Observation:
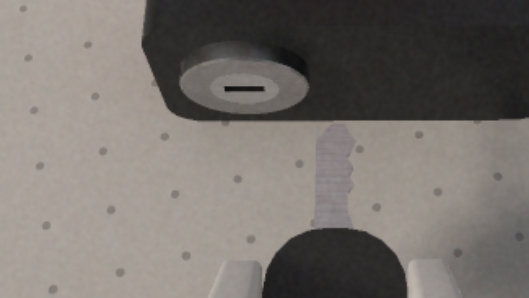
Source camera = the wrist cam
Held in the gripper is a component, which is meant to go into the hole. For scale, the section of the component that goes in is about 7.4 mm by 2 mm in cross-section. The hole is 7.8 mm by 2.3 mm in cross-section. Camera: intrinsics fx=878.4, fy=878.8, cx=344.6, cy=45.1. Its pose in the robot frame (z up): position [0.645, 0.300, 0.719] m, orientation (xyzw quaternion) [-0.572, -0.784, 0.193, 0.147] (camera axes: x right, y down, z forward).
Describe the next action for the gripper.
Swing the component's rear end 2.6° towards the camera, pivoting on its tip. Move the component 17 mm left and 12 mm away from the camera. Then slide it straight in.
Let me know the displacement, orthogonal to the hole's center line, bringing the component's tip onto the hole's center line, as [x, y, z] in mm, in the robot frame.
[5.6, -17.1, -11.5]
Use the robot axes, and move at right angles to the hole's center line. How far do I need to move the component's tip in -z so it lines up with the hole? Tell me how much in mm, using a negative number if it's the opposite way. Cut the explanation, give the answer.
11
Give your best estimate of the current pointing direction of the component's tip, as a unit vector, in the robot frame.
[-0.96, -0.29, 0.04]
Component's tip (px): [337, 125]
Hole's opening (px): [244, 88]
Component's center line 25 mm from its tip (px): [335, 269]
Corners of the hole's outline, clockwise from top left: [223, 86], [264, 86], [265, 91], [225, 91]
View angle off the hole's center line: 64.8°
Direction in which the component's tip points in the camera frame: [0.01, -0.90, 0.43]
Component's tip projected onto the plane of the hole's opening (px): [337, 61]
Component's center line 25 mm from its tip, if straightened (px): [338, 268]
